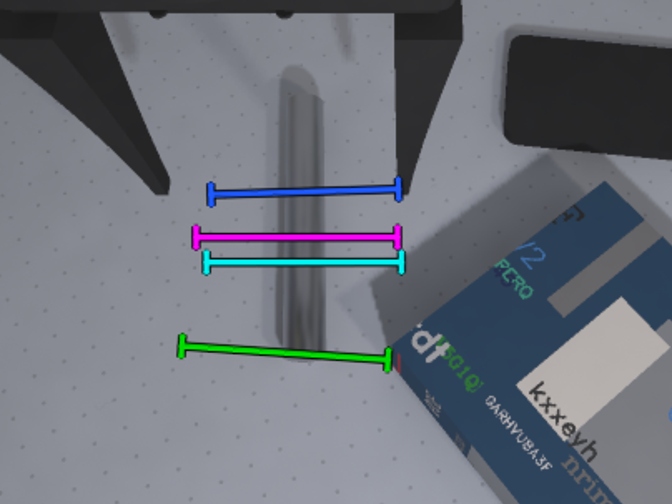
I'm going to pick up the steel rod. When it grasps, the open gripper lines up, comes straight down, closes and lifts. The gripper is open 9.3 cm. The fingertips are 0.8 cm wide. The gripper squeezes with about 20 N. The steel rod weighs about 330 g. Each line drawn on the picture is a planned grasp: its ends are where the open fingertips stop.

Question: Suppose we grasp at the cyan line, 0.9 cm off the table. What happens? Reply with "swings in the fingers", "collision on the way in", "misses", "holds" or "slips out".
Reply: holds
